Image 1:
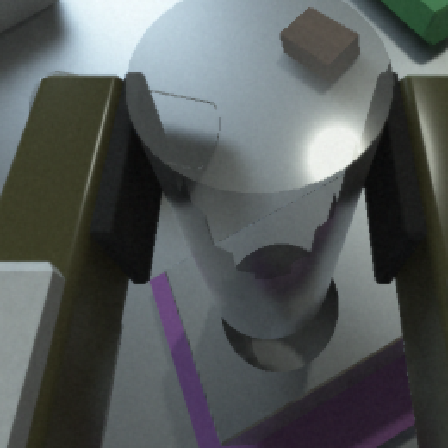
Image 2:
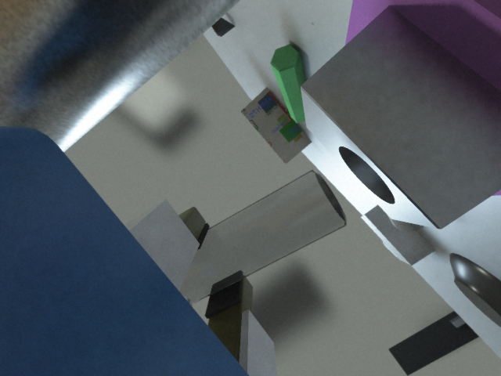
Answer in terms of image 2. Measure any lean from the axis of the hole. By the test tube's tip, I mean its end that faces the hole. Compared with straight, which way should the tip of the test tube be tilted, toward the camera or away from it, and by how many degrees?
Toward the camera, 4°
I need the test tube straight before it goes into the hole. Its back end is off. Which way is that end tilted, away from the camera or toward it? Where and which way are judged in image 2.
Toward the camera.
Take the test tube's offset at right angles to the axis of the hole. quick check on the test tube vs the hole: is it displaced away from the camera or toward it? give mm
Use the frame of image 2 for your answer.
away from the camera, 2.8 mm
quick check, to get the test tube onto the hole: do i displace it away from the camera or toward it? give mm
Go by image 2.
toward the camera, 2.8 mm
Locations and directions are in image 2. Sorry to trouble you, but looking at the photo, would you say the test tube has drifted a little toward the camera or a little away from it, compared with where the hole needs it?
away
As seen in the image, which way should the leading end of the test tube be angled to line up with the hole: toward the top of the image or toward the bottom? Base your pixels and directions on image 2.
top
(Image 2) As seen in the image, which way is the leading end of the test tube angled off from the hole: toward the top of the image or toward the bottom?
bottom
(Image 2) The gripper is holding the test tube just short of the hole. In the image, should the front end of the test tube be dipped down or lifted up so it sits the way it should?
up
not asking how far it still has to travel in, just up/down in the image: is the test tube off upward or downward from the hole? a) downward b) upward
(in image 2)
b
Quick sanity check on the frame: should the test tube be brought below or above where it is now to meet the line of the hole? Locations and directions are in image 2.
Below
